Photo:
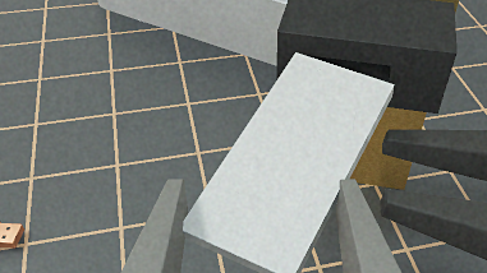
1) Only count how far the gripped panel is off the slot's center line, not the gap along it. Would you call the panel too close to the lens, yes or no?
Yes
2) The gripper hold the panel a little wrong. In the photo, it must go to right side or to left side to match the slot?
Left side
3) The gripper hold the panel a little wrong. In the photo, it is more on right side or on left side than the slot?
Right side
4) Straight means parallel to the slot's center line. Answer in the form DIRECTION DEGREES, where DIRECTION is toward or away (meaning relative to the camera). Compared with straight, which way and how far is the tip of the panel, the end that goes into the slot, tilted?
toward 13
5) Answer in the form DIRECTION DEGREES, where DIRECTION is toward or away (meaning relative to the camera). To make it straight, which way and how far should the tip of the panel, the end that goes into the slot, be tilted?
away 13
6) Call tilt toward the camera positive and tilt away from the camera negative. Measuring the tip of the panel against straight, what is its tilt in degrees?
+13°
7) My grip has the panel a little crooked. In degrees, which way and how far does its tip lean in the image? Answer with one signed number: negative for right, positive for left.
-16°
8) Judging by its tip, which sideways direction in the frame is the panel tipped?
Right
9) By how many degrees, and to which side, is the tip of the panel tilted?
16° to the right
